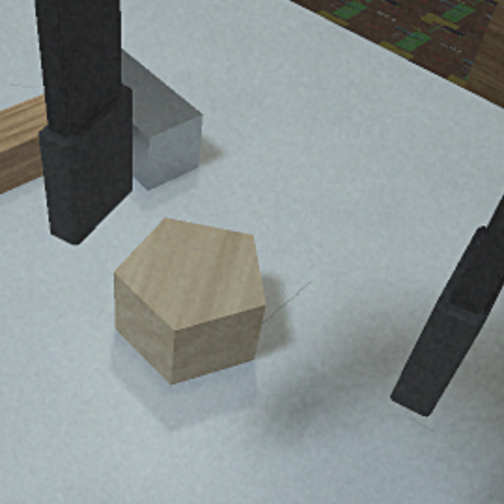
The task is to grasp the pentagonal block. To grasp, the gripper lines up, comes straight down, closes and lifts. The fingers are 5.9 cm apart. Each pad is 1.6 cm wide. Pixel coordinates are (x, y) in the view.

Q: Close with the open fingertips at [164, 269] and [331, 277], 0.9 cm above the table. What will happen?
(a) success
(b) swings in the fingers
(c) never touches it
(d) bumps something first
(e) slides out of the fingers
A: d
